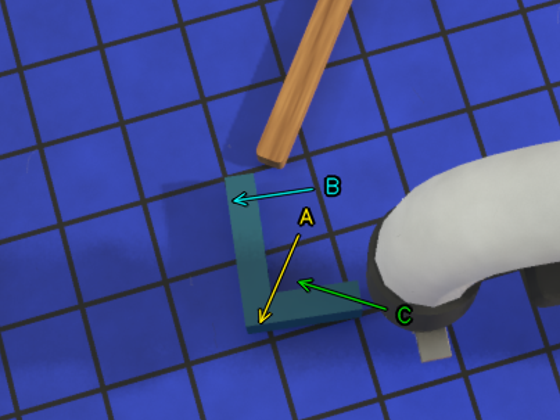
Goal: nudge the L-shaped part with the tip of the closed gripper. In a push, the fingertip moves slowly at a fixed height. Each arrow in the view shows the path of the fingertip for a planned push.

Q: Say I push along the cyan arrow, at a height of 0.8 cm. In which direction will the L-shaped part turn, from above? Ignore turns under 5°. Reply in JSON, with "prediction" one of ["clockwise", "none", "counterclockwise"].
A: {"prediction": "counterclockwise"}
